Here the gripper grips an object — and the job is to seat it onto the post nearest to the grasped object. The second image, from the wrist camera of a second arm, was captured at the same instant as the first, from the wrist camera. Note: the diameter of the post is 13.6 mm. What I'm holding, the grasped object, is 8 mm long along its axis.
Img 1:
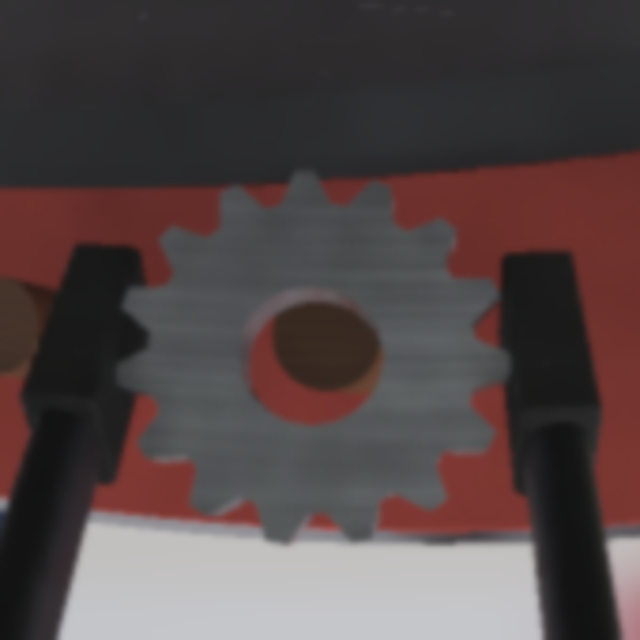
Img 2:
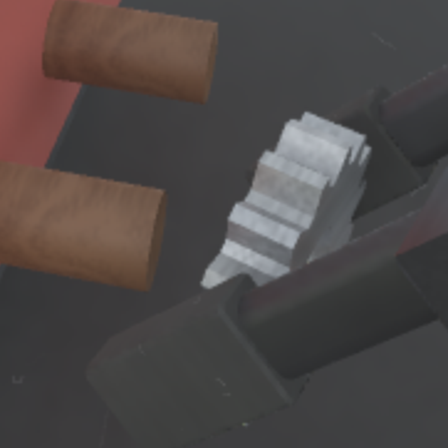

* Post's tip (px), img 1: (326,335)
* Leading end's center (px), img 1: (317,364)
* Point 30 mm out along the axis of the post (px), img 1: (213,313)
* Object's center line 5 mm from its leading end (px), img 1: (313,359)
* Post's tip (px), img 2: (156,241)
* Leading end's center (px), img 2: (251,252)
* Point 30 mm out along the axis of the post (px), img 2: (380,283)
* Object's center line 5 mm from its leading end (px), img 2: (286,269)
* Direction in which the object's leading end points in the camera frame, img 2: [-0.87, -0.34, 0.36]
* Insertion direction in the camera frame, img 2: [-0.97, -0.15, 0.17]
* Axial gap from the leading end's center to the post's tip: 13.0 mm
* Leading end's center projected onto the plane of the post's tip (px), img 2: (153,234)
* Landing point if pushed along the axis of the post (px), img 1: (357,369)
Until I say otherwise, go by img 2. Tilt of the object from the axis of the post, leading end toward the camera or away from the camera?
Away
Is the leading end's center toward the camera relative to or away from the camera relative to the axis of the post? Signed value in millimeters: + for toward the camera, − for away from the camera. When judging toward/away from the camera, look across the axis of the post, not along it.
+5.6
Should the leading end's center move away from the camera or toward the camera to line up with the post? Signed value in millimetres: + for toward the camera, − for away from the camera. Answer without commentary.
-5.6
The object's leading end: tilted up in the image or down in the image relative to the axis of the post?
Up
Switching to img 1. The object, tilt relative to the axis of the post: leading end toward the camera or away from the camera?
Away
